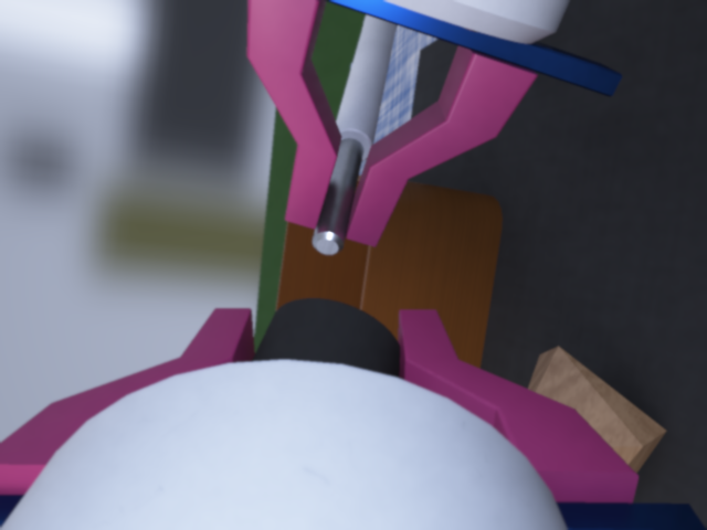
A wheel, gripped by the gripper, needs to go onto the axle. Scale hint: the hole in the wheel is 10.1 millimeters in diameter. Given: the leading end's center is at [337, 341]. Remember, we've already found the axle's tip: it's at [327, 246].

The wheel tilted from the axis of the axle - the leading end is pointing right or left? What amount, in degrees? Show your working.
Leading end at [337, 341]
10 mm back along its center line: [324, 375]
If it were straight, that would be at [330, 376]
The difference has a component of 6.2 px left
At about 4.24 px/mm, that's 6.2 / 4.24 = 1.5 mm
Its tail end leans asin(1.5 / 10) = 9° that way, so its leading end points right
Final answer: 9° right

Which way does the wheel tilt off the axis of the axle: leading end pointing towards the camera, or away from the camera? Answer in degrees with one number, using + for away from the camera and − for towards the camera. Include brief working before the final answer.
If it were straight, the wheel would be seen about 56° from end-on
It's seen about 58° from end-on
Its tail end leans 58 - 56 = 2° away from the camera, so its leading end points towards the camera
Final answer: -2

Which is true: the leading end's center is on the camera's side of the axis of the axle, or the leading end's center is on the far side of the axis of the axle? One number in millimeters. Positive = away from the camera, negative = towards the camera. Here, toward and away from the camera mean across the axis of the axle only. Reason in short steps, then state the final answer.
Leading end at [337, 341], axle at [327, 246]
Gap along the axis ≈ 32.0 mm
Pushed straight on, it lands at [355, 248]
Its miss has a component of 4.2 px towards the camera
Scale that way ≈ 2.4 px/mm
Offset = 4.2 / 2.4 = 1.8 mm
Final answer: -1.8

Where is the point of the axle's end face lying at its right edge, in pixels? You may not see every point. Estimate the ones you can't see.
[338, 249]

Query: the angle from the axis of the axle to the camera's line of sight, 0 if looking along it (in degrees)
47

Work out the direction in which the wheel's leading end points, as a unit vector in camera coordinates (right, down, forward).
[0.29, -0.71, 0.64]

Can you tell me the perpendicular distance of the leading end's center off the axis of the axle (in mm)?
8.1
